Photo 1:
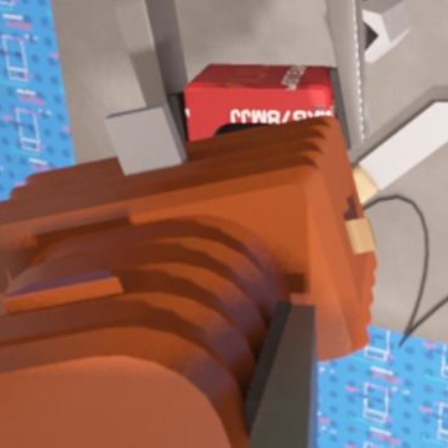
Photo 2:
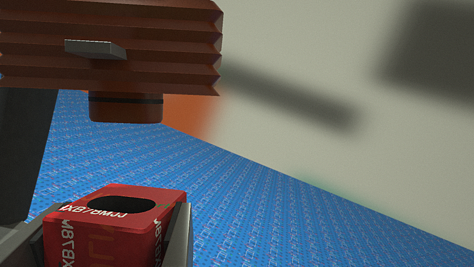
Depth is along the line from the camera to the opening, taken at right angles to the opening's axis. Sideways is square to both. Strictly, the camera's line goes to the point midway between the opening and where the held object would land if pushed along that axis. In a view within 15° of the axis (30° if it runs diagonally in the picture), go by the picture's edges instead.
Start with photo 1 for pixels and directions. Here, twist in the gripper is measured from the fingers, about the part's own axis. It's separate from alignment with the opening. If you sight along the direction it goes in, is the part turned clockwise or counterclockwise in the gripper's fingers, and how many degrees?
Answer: Counterclockwise, 13 degrees
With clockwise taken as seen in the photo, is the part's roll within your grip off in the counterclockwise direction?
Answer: Yes
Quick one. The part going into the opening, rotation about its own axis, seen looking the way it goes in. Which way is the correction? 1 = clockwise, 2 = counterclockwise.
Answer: 1
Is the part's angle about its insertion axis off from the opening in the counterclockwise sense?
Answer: Yes.
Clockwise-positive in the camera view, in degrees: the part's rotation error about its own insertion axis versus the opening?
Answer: -13°
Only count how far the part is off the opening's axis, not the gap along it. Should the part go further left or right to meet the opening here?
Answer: right
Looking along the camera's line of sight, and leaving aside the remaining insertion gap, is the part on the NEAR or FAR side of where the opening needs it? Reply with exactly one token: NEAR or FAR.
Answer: FAR
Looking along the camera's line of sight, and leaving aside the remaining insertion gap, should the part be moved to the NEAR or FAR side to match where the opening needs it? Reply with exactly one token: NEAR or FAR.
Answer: NEAR
